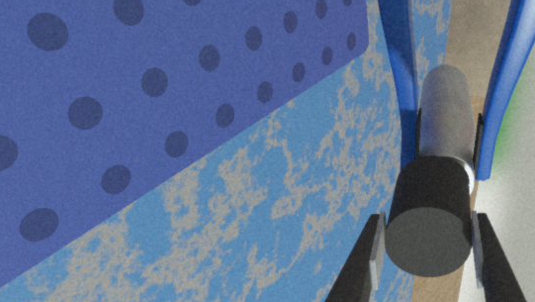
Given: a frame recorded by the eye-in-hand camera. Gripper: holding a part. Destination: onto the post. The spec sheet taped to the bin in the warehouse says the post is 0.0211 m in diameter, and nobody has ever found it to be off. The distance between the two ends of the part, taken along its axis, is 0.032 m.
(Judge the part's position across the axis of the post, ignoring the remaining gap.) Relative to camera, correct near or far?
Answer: Near
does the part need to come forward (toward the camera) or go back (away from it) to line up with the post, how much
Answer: forward, 1 mm
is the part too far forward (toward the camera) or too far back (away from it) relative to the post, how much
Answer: too far back, 1 mm
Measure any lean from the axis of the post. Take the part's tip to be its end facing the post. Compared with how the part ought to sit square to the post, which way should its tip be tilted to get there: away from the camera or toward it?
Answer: Away from the camera
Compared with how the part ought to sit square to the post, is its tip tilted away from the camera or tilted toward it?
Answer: Toward it
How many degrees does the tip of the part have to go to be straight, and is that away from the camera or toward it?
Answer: 3°, away from the camera
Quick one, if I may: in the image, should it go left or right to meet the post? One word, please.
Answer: right
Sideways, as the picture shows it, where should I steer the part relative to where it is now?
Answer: Further right
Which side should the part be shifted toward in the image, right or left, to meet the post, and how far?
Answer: Right, 5 mm
